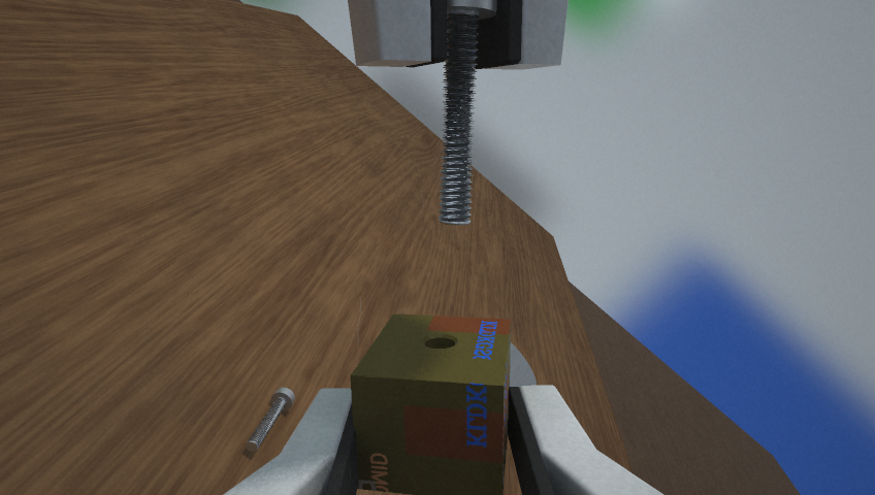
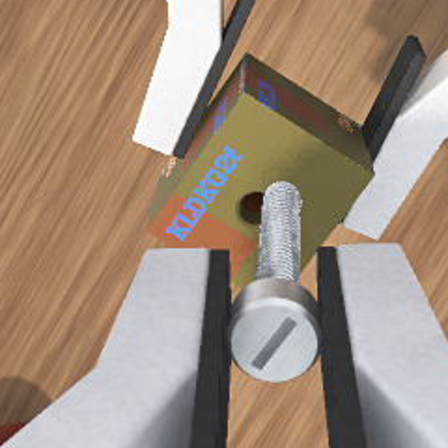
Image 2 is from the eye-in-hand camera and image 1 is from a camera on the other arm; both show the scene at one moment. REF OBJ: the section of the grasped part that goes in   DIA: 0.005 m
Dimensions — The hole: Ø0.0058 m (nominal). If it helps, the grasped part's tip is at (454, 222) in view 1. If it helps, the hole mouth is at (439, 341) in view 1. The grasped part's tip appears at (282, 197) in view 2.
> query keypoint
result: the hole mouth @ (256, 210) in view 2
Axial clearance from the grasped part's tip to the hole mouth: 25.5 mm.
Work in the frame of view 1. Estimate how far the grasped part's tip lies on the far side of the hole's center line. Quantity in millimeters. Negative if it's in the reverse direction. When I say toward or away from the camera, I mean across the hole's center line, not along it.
-14
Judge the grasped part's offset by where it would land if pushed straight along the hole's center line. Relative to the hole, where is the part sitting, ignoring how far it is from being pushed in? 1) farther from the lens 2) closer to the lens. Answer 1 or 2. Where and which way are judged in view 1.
2
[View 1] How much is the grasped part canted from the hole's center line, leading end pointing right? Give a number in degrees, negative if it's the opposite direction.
-3
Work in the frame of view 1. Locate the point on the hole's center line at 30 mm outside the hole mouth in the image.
(437, 181)
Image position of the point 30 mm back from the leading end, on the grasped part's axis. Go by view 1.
(462, 8)
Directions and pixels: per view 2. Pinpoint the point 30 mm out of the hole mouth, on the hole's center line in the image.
(255, 311)
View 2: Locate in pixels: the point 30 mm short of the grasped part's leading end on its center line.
(275, 322)
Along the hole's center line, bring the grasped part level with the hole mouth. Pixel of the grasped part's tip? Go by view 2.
(279, 127)
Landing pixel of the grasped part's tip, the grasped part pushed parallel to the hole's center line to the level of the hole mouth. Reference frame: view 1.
(455, 376)
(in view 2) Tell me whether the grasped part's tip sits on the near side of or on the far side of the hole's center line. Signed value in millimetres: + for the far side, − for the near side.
-14
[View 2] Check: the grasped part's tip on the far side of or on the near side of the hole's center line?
near side
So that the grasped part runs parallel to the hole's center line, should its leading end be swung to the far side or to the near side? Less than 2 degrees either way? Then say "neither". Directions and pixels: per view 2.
neither
